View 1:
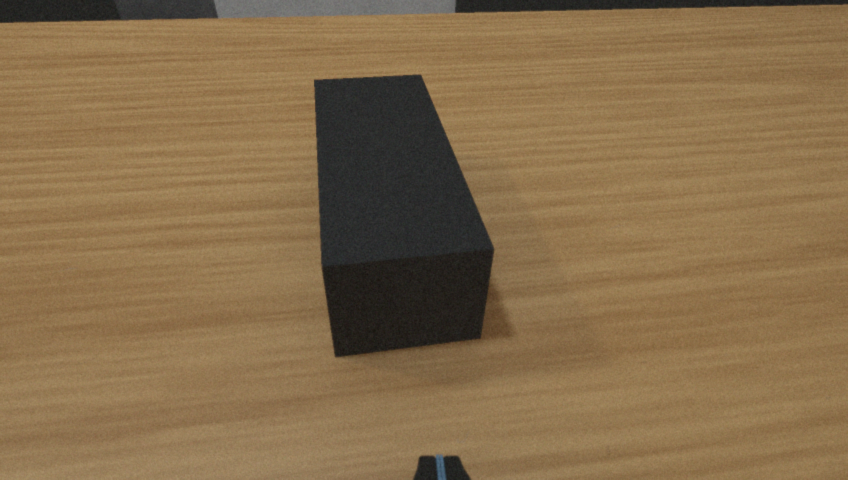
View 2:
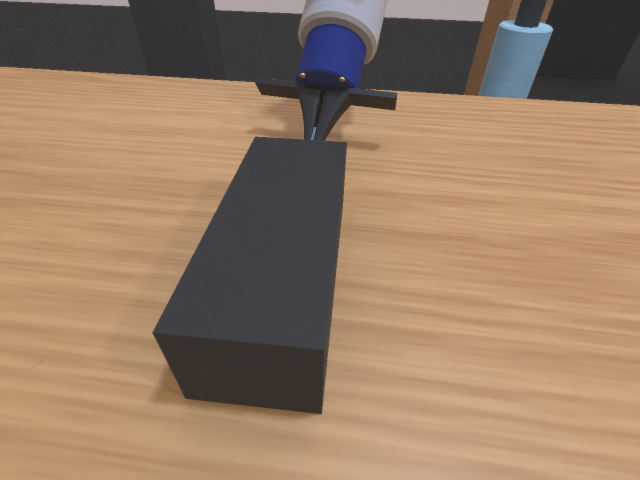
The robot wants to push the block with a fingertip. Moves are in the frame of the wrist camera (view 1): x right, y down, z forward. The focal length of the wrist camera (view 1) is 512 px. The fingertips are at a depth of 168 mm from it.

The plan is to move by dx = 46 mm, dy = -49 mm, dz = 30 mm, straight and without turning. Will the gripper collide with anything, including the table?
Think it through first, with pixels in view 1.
Path of the gripper's tip: (439, 471) to (555, 307)
Height above the table: 11 mm to 30 mm
Nothing is in the way.
Answer: No
